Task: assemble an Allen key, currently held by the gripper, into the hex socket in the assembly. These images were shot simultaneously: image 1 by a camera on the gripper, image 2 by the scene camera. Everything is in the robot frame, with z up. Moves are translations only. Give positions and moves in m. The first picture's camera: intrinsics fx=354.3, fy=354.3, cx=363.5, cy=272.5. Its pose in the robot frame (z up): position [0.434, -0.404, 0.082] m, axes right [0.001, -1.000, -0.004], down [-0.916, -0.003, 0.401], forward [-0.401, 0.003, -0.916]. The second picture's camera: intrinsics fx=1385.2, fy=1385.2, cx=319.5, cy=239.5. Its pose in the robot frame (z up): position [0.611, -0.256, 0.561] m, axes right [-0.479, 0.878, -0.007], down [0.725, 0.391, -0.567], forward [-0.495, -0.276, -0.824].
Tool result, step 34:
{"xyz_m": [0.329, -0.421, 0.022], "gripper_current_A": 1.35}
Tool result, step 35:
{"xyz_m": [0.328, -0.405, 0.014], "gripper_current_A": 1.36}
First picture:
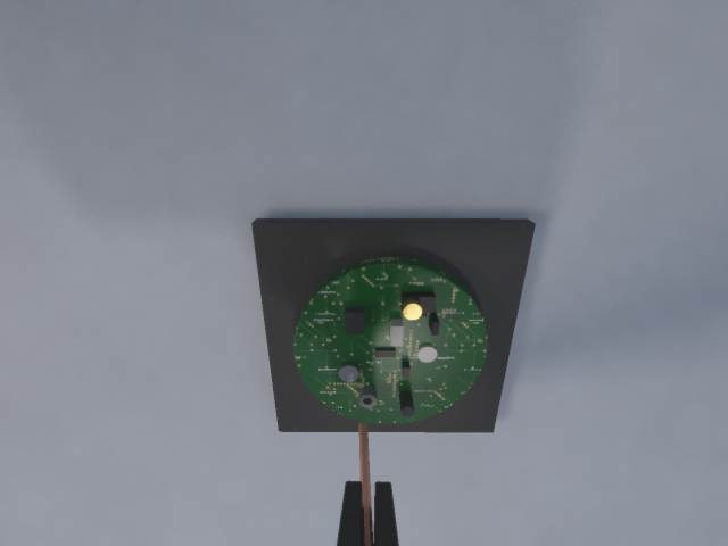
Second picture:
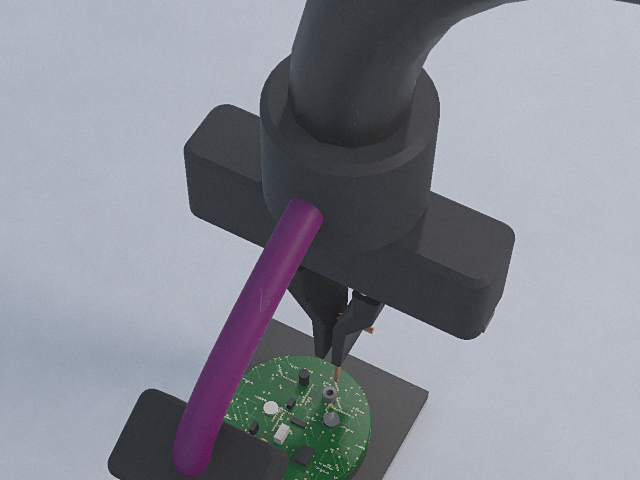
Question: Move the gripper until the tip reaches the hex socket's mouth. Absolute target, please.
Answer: [0.332, -0.407, 0.007]

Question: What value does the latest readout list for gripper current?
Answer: 1.36 A

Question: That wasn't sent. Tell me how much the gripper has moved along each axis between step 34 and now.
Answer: [-0.001, 0.016, -0.008]

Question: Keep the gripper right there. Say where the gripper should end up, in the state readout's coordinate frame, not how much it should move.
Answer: [0.328, -0.405, 0.014]
